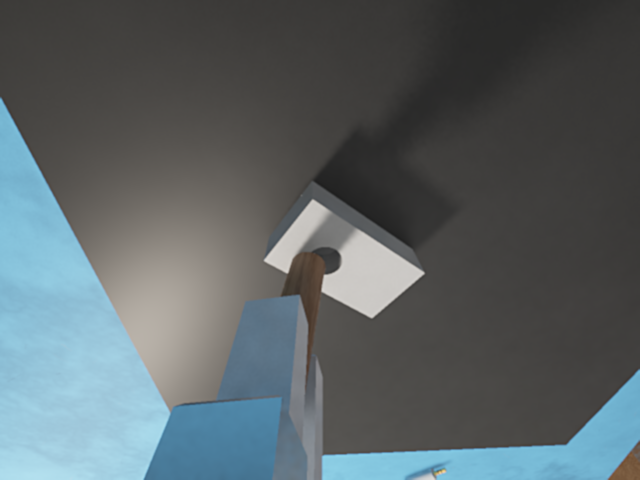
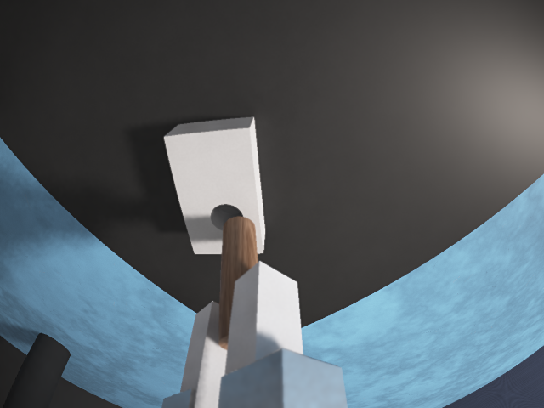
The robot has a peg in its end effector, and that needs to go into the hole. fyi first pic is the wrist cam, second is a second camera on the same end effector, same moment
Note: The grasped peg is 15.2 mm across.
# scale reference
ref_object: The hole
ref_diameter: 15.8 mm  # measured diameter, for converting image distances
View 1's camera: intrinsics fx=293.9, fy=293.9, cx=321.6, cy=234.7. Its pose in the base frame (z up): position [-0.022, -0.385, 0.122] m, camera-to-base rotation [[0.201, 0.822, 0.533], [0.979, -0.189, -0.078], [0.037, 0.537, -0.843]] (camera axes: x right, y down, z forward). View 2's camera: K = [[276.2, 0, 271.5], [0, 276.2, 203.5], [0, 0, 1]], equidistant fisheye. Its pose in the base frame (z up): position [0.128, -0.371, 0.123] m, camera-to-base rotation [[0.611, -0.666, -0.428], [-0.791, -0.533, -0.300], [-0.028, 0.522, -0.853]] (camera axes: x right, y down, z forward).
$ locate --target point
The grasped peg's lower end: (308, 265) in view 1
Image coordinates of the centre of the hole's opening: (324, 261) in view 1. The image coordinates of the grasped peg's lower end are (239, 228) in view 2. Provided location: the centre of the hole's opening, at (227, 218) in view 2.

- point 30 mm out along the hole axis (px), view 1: (328, 313)
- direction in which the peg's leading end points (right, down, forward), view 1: [0.11, -0.56, 0.82]
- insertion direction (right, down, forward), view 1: [-0.04, -0.54, 0.84]
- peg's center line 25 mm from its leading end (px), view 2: (239, 270)
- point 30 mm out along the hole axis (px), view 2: (214, 263)
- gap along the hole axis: 1.3 mm
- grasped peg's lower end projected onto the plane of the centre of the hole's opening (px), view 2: (239, 227)
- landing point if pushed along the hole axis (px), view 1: (308, 263)
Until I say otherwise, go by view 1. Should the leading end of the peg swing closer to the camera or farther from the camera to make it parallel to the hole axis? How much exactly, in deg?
farther, 2 degrees
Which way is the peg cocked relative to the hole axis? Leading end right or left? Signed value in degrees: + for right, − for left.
9
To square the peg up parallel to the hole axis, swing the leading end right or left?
left
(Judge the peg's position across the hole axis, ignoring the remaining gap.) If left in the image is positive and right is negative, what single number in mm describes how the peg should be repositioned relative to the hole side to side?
-7.3 mm
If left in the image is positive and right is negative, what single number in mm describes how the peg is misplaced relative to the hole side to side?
+7.3 mm
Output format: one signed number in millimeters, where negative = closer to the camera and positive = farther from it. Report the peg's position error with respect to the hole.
1.0
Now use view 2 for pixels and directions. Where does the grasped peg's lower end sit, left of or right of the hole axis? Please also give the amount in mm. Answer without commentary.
right, 6.7 mm
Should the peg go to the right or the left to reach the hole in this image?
The left
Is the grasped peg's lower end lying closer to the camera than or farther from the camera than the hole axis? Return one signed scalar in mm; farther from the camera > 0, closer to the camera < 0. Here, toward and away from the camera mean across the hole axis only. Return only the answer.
3.1
